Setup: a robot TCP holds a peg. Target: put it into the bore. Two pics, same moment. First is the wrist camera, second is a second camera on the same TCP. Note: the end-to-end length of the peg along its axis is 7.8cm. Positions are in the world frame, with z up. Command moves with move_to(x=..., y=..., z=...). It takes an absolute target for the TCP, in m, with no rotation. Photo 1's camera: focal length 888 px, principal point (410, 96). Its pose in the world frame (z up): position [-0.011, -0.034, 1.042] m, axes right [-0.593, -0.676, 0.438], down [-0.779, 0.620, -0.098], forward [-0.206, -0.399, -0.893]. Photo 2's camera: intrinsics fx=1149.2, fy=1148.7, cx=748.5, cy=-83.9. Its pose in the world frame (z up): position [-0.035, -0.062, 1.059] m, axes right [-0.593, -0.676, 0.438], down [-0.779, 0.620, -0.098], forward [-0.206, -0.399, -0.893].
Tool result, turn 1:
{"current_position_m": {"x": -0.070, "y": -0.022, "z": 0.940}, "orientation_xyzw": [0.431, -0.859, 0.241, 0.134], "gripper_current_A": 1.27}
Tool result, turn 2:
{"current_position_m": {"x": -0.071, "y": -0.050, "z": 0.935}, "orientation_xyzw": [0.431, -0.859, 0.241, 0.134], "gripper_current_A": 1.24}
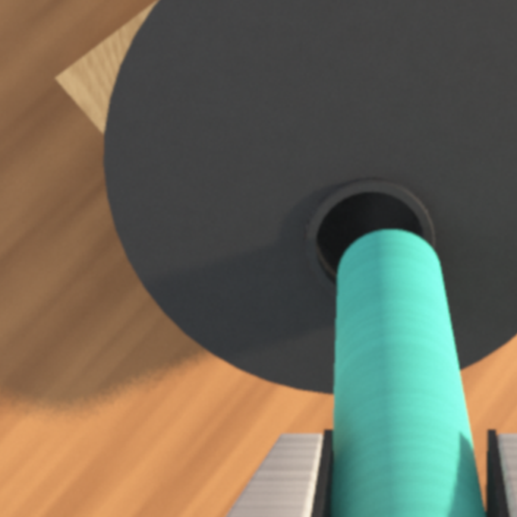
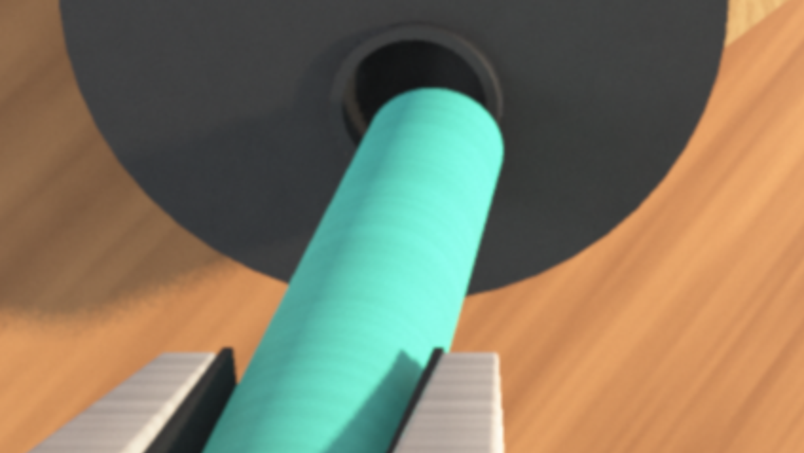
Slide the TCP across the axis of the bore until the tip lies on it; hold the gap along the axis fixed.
move_to(x=-0.065, y=-0.050, z=0.935)
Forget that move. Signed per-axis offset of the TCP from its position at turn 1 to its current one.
{"x": -0.001, "y": -0.028, "z": -0.005}
